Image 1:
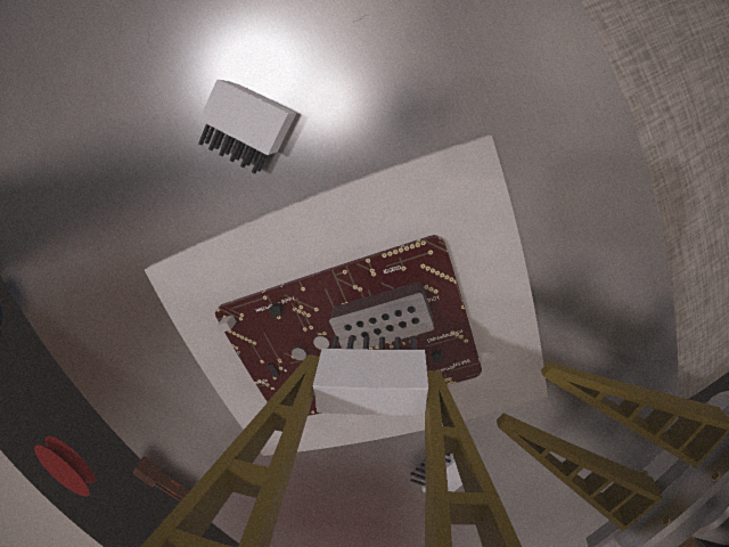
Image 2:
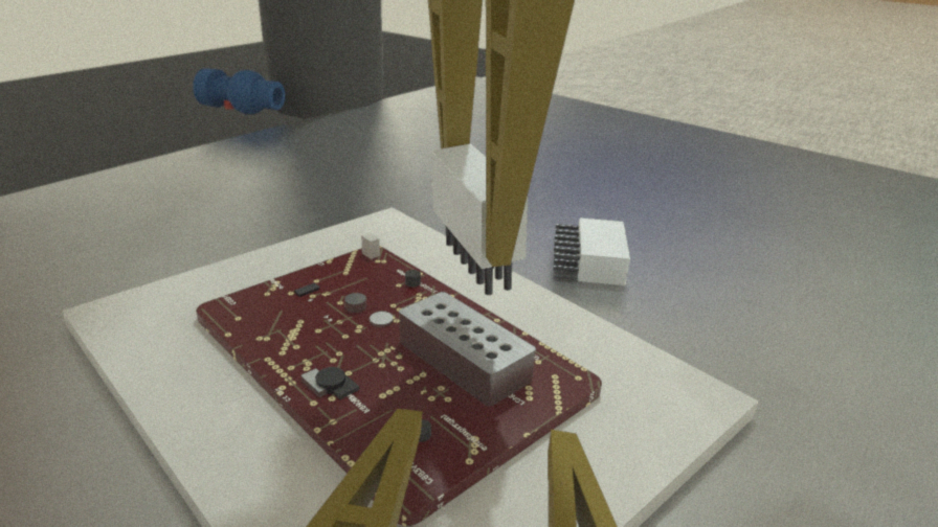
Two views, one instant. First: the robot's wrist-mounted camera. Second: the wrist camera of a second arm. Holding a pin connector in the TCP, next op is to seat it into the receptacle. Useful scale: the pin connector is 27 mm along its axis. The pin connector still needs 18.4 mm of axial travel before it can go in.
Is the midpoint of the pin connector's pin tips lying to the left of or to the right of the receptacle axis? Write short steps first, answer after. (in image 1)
Leading end at (374, 344), receptacle at (381, 324)
Gap along the axis ≈ 18.4 mm
Pushed straight in, it lands at (378, 317)
Its miss has a component of 3.8 px left
Scale that way ≈ 2.66 px/mm
Offset = 3.8 / 2.66 = 1.4 mm
Final answer: left

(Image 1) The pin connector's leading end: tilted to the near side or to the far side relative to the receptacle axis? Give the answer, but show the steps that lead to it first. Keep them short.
Leading end at (374, 344)
20 mm back along its center line: (371, 386)
If it were straight, that would be at (369, 382)
The difference has a component of 3.6 px to the far side
At about 2.6 px/mm, that's 3.6 / 2.6 = 1.4 mm
Its back end leans asin(1.4 / 20) = 4° that way, so its leading end points to the near side
Final answer: near side

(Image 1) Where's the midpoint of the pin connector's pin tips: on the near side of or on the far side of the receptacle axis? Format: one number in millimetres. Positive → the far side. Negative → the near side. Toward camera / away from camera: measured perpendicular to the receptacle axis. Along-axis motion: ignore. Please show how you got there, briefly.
Image 1: leading end at (374, 344), receptacle at (381, 324)
Image 2: leading end at (477, 265), receptacle at (464, 329)
Let g be the gap along the axis, d the offset away from image 1's camera, and s the offset to the right in image 1
s ≈ -1.4 mm
In image 1 it looks 6.9 mm out along the axis: 0.52 g + 0.86 d + 0.01 s = 6.9
In image 2 it looks 16.5 mm out along the axis: 0.83 g - 0.17 d - 0.54 s = 16.5
Solving: g = 18.3 mm, d = -3.1 mm
Final answer: -3.1

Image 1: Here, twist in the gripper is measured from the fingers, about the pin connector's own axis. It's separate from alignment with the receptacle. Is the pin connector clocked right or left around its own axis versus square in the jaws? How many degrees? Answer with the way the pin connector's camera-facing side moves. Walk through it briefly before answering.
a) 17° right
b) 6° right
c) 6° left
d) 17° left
Across its leading end, its midline runs from (336, 344) to (412, 345)
Square in the fingers, that would run from (336, 340) to (412, 348)
So it's rolled about 6° left
Final answer: c

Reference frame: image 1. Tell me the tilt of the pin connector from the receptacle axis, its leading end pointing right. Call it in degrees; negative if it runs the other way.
-2

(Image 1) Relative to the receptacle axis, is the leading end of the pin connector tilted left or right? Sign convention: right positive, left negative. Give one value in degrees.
-2

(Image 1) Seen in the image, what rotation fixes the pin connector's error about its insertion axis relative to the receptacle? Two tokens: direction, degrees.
anticlockwise 20

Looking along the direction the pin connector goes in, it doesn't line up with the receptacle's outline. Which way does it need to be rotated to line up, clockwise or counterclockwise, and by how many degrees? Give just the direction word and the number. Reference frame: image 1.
counterclockwise 20
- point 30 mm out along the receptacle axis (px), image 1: (375, 373)
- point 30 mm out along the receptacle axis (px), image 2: (469, 227)
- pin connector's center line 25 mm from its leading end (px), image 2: (476, 176)
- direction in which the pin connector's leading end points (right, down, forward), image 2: [0.02, 0.85, 0.53]
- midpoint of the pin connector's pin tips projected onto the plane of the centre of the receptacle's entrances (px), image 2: (474, 324)
